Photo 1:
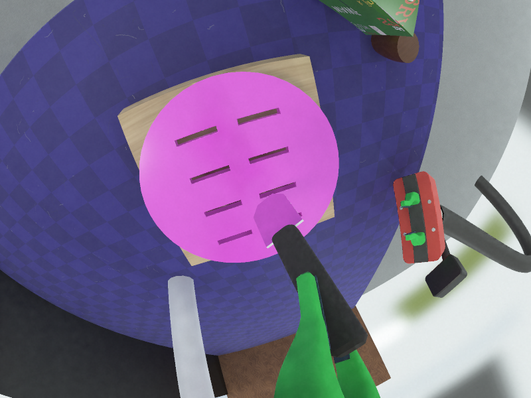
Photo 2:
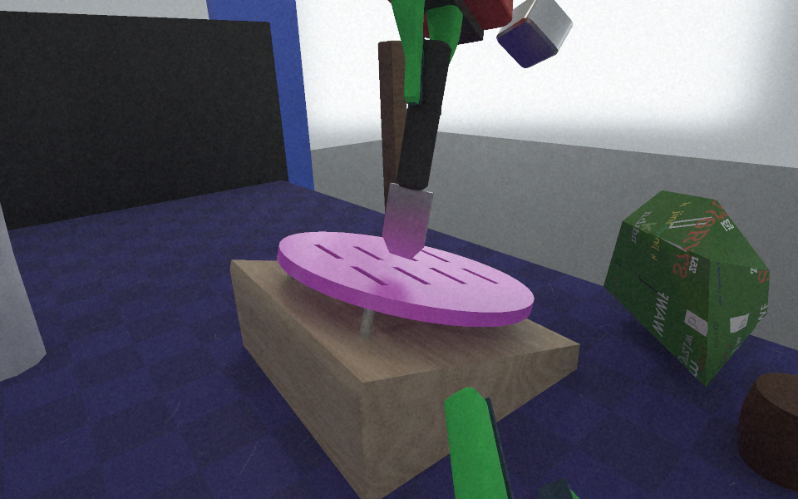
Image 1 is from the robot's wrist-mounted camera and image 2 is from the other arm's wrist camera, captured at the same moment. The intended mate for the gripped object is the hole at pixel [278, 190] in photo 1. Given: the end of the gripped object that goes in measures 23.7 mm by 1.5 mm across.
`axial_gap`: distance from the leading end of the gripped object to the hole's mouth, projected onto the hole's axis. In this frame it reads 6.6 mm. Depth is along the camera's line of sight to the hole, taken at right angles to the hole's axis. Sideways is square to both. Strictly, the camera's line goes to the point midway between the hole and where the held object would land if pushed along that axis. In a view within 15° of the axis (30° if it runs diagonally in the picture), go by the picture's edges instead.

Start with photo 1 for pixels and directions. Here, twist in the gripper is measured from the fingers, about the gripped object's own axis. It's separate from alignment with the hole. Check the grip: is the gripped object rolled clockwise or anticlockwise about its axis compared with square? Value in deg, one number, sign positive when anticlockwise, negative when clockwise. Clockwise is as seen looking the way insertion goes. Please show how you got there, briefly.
Across its tip, its midline runs from (257, 205) to (272, 193)
Square in the fingers, that would run from (257, 205) to (272, 193)
So it's rolled about 0°
Answer: 0

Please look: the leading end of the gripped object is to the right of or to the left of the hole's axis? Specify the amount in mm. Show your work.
Tip at (265, 199), hole at (278, 190)
Gap along the axis ≈ 6.6 mm
Pushed straight in, it lands at (262, 195)
Its miss has a component of 15.7 px to the left
Scale that way ≈ 1.49 px/mm
Offset = 15.7 / 1.49 = 10.5 mm
Answer: 10.5 mm left

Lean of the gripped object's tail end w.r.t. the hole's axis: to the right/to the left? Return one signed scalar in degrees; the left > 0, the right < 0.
-1

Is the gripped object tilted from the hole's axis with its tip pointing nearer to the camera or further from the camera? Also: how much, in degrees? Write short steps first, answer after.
Tip at (265, 199)
50 mm back along its center line: (296, 253)
If it were straight, that would be at (290, 248)
The difference has a component of 8.3 px further from the camera
At about 1.53 px/mm, that's 8.3 / 1.53 = 5.4 mm
Its tail end leans asin(5.4 / 50) = 6° that way, so its tip points nearer to the camera
Answer: 6° nearer

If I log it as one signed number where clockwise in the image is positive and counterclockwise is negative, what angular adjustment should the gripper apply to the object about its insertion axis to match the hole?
23°
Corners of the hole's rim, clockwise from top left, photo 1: (259, 193), (295, 181), (296, 186), (260, 198)
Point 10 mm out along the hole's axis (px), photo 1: (282, 196)
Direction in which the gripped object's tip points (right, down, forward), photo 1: [-0.29, -0.50, 0.82]
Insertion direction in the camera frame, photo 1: [-0.23, -0.43, 0.87]
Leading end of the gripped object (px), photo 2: (400, 256)
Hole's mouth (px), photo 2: (410, 275)
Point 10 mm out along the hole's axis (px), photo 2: (415, 255)
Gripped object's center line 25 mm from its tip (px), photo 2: (408, 208)
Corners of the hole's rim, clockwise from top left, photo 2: (392, 267), (398, 267), (431, 284), (425, 284)
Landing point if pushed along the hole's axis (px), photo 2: (397, 268)

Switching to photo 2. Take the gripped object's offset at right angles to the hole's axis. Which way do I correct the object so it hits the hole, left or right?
right

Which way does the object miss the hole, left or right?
left
